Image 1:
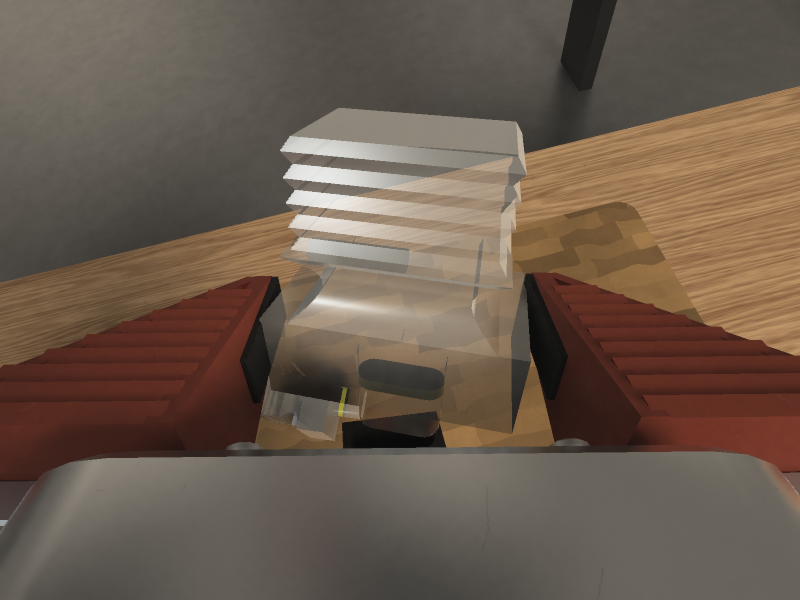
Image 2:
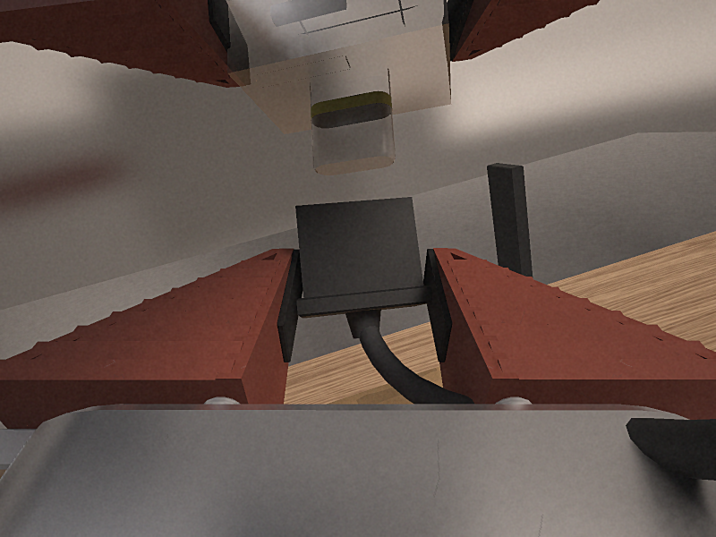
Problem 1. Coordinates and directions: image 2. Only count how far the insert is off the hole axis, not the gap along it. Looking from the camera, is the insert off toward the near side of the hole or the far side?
Near side
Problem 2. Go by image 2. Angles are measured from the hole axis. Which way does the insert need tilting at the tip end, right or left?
Right
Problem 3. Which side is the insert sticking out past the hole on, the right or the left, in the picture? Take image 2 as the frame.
right
